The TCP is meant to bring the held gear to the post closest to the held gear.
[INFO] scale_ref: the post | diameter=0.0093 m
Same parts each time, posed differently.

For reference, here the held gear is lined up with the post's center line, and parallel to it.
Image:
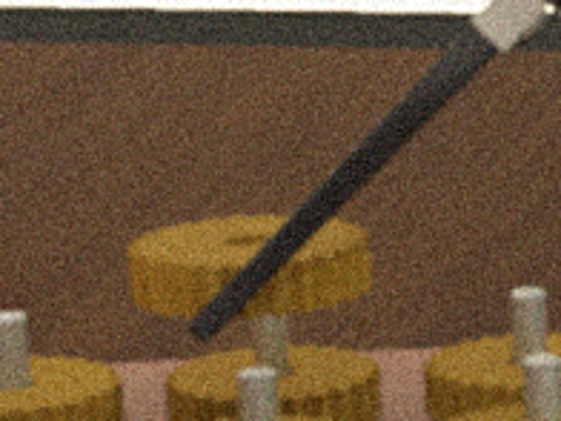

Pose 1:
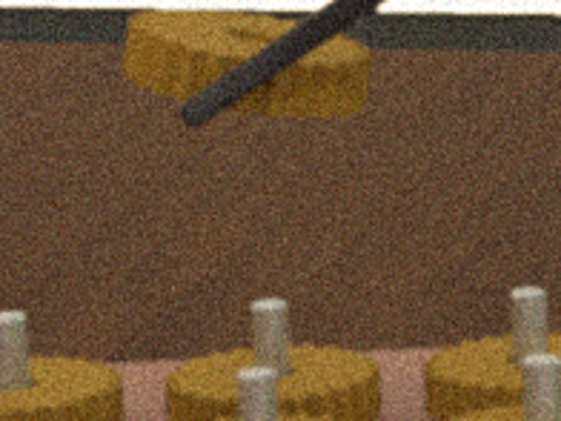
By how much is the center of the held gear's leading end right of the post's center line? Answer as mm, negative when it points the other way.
1.0
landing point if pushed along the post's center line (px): [260, 373]

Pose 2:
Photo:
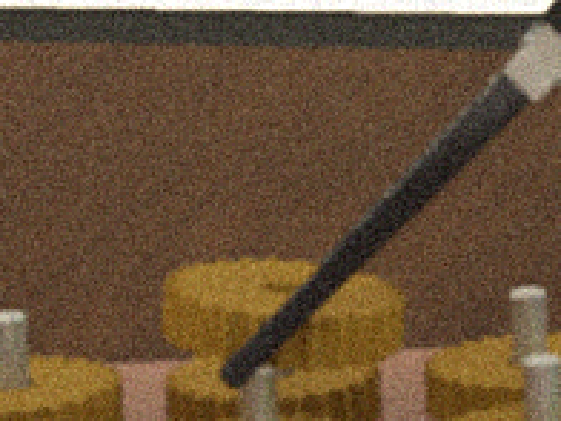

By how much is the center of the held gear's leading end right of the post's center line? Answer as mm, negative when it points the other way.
6.6
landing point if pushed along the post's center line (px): [284, 372]

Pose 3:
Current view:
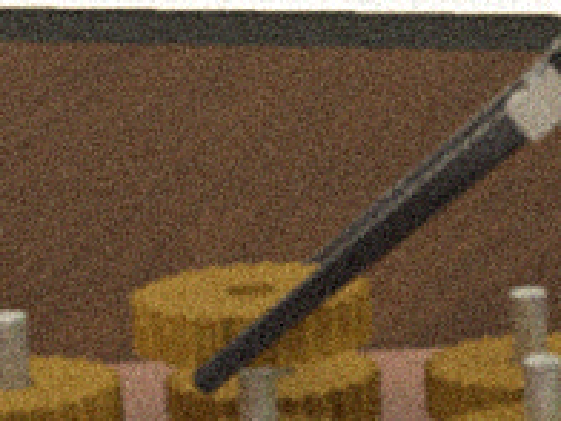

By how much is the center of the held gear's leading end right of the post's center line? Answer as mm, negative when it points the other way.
-0.2
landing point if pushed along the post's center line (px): [255, 371]

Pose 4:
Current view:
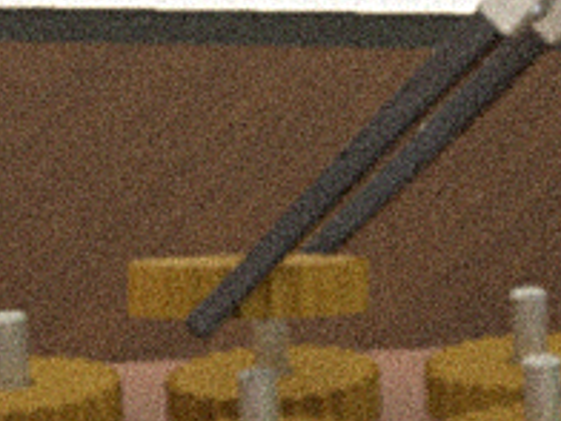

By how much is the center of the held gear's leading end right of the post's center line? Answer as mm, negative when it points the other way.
-0.9
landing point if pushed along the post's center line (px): [252, 369]

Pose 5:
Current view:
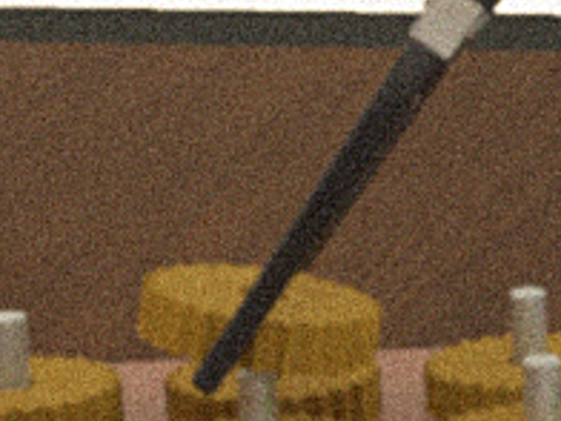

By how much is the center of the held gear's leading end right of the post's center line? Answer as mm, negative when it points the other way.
0.6
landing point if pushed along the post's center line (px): [258, 373]

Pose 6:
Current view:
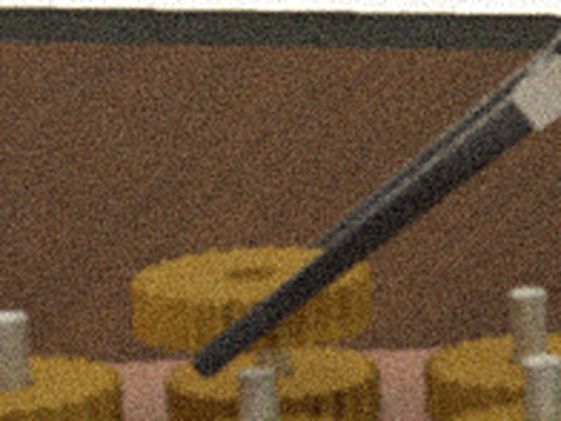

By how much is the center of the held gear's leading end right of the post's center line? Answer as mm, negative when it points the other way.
0.0
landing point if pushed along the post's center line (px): [256, 372]

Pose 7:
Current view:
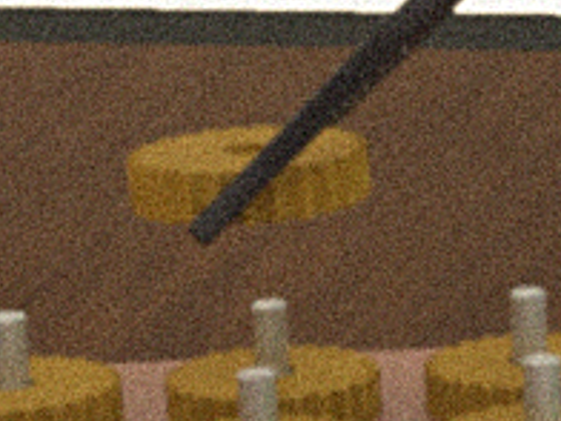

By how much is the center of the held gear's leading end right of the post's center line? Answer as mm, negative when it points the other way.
1.2
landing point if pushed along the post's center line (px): [261, 366]
